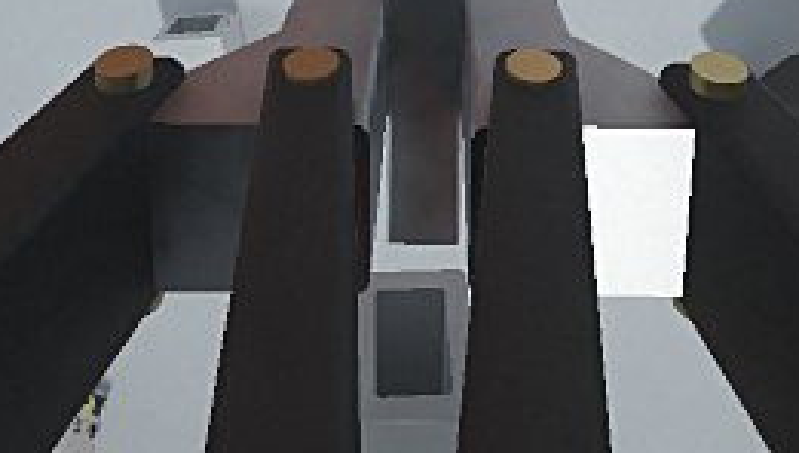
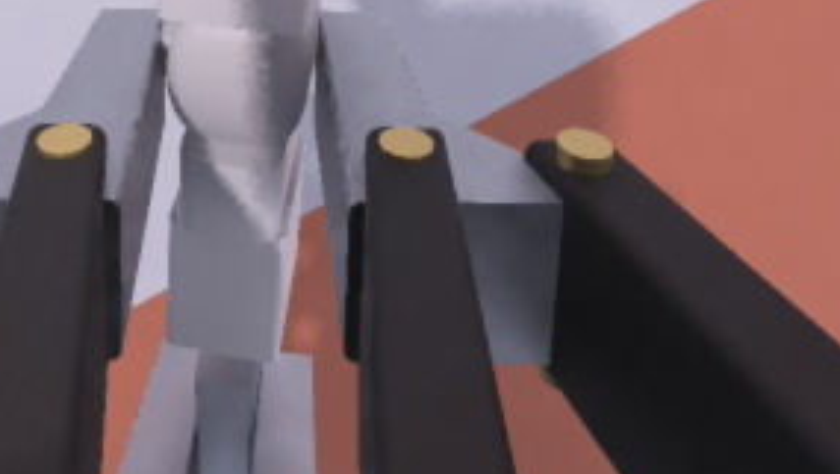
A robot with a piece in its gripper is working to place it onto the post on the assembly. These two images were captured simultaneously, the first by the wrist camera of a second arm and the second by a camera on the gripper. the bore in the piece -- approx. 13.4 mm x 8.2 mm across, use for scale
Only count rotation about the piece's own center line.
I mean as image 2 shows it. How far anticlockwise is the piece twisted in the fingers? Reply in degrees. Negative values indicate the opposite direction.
-10
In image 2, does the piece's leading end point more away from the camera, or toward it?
Away
